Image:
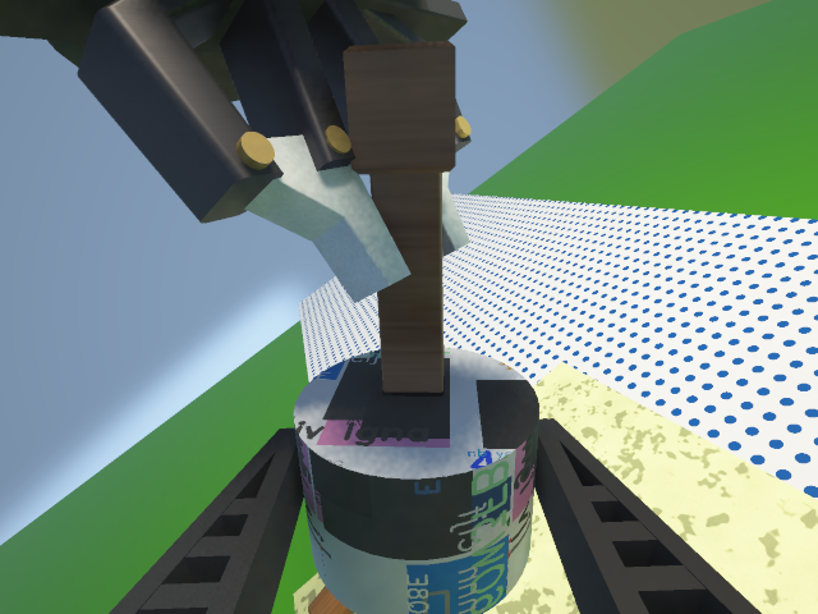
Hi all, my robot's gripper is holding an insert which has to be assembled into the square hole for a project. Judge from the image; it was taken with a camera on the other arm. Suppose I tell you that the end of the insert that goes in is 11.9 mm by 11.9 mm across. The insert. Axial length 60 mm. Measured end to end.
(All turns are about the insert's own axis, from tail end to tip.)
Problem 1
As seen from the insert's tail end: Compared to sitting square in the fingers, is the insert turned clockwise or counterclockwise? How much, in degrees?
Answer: Counterclockwise, 30°

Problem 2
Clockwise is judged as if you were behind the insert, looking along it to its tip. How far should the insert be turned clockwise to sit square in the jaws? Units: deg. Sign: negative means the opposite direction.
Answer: 30
